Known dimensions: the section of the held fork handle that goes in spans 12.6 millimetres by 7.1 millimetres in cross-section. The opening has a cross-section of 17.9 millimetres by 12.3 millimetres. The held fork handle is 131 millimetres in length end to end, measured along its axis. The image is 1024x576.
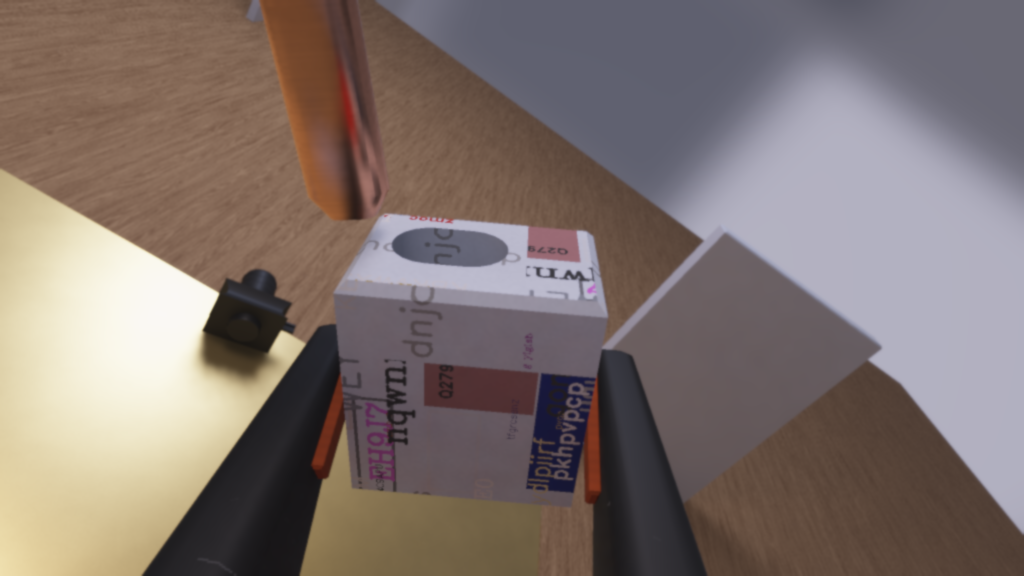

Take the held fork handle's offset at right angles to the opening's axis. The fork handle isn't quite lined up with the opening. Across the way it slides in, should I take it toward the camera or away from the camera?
toward
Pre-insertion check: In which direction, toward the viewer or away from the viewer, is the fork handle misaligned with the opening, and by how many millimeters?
Away from the viewer, 8 mm
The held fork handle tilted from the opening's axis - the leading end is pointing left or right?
right
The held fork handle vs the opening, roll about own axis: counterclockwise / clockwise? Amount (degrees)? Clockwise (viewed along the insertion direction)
0°
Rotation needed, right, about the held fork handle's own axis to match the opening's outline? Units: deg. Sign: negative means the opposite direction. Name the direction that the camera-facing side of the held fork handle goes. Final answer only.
0
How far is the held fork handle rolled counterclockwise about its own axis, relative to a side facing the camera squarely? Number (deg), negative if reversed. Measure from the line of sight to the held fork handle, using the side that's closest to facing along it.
-20
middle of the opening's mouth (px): [450, 246]
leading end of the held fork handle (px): [354, 214]
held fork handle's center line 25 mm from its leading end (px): [318, 44]
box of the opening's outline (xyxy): [391, 227, 507, 267]
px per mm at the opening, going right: 6.5
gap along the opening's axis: 2 mm
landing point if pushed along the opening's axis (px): [354, 225]
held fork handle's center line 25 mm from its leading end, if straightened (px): [342, 44]
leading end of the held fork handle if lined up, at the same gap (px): [450, 235]
